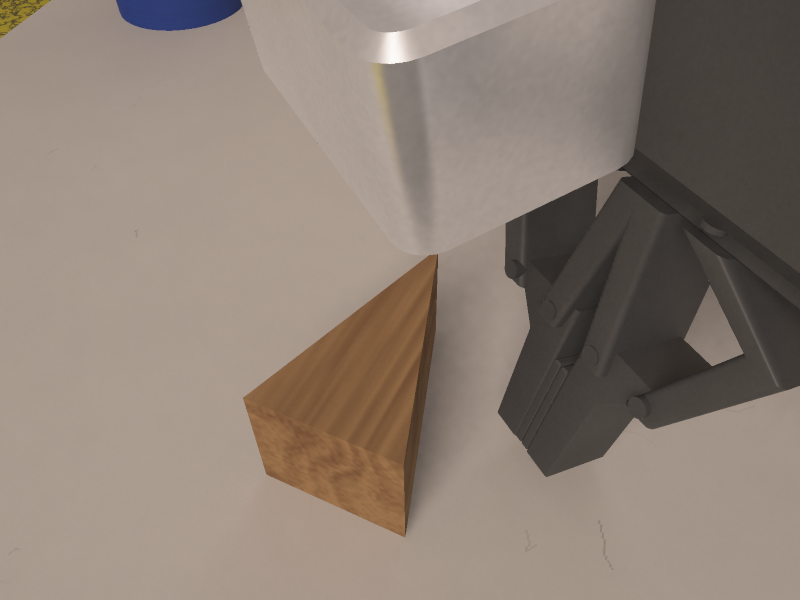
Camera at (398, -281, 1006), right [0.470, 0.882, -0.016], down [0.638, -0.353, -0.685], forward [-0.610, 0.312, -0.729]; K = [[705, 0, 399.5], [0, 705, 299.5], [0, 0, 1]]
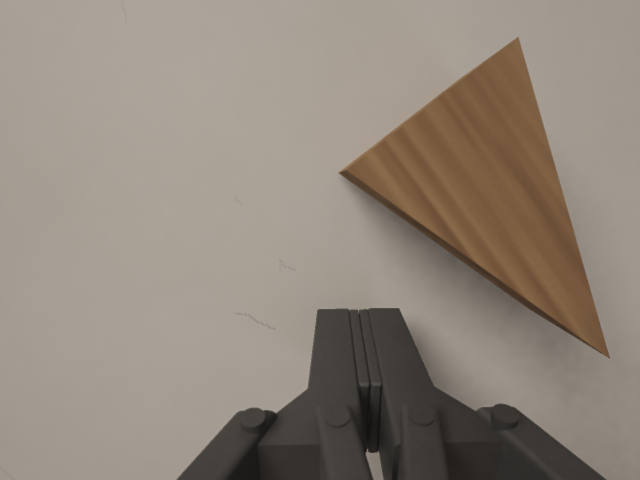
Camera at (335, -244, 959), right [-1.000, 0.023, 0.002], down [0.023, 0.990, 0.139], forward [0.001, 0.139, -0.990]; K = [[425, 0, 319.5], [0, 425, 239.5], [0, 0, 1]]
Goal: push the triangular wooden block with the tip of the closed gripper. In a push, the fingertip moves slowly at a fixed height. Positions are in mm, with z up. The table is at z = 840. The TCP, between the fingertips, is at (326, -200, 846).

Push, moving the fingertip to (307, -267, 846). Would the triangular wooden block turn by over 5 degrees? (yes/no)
yes
